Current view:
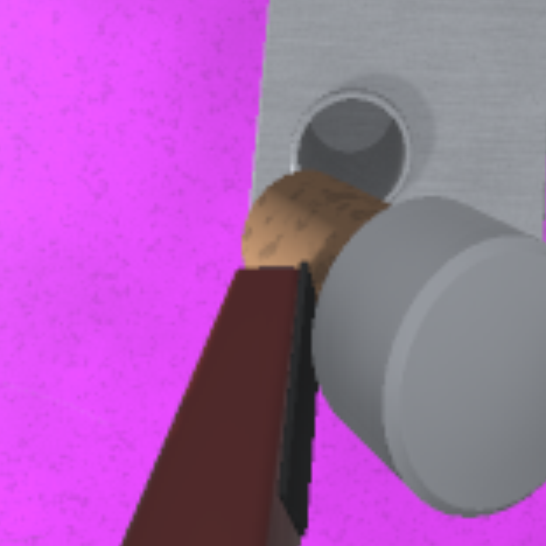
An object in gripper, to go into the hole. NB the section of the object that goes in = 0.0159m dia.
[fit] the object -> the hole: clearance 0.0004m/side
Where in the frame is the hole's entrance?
x=352, y=154
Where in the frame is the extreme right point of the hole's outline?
x=405, y=153
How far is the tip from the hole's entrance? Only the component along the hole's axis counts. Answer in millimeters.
Unclear from nearly end-on: probably 31 to 49 mm. A look from the side would settle it.
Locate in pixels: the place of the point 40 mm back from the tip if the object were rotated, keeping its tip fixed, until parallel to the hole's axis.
x=280, y=371
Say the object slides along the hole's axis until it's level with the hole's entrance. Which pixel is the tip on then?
x=309, y=168
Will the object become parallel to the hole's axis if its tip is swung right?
Yes
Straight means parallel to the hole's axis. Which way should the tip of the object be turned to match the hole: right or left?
Right
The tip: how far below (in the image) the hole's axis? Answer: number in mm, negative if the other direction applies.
+2.0
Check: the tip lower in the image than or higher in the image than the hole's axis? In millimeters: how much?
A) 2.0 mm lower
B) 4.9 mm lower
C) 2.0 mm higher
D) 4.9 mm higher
A
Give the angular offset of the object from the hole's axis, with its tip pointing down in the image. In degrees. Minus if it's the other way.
-1.4
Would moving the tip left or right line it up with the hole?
Right
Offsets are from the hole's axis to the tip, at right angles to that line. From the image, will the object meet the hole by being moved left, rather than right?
No
